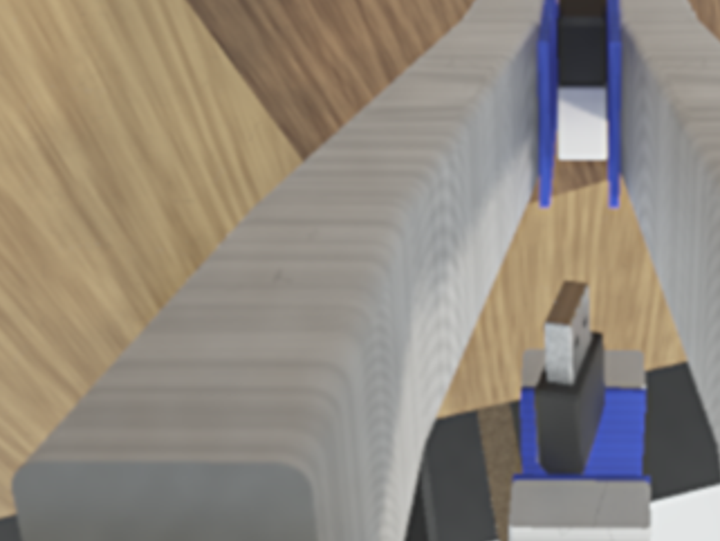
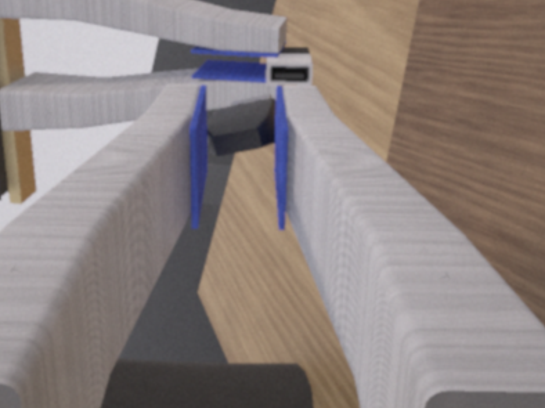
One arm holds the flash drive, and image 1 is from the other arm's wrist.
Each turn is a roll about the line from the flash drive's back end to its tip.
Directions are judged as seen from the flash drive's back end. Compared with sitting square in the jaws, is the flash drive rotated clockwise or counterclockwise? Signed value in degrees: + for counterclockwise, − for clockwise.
14
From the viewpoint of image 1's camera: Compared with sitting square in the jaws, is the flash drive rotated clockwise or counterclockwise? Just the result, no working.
clockwise
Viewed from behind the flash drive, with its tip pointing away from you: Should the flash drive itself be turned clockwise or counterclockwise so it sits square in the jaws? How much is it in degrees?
clockwise, 14°
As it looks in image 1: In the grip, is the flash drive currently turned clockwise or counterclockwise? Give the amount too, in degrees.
clockwise, 14°
